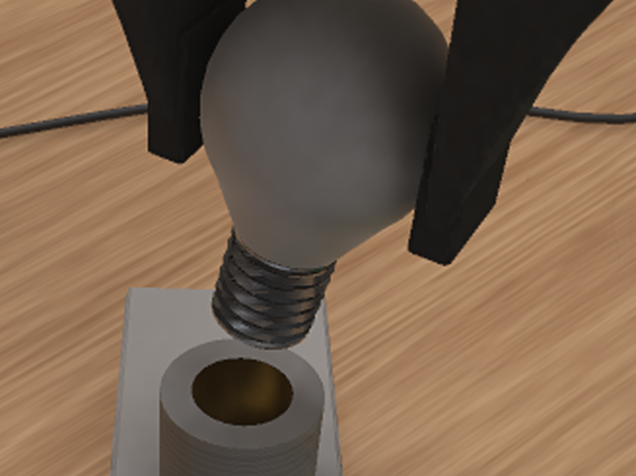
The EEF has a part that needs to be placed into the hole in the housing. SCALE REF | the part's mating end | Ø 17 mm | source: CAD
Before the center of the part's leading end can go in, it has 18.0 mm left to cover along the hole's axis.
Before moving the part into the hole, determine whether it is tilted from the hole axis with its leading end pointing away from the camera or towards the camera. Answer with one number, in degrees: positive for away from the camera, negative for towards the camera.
+1

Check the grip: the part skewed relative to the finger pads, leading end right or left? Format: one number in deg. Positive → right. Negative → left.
-8

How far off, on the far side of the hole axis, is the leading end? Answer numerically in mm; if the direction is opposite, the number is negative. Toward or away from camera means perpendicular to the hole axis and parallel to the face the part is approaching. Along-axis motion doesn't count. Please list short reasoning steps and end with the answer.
Leading end at [260, 316], hole at [242, 390]
Gap along the axis ≈ 18.0 mm
Pushed straight in, it lands at [253, 400]
Its miss has a component of 8.2 px towards the camera
Scale that way ≈ 3.93 px/mm
Offset = 8.2 / 3.93 = 2.1 mm
So: -2.1

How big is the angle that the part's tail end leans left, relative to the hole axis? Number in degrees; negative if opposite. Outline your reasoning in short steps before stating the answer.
Leading end at [260, 316]
50 mm back along its center line: [355, 34]
If it were straight, that would be at [283, 19]
The difference has a component of 72.8 px right
At about 7.61 px/mm, that's 72.8 / 7.61 = 9.6 mm
Its tail end leans asin(9.6 / 50) = 11° that way, so its leading end points left
So: -11
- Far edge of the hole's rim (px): [244, 358]
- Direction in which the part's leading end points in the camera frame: [-0.21, 0.68, 0.70]
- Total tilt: 11°
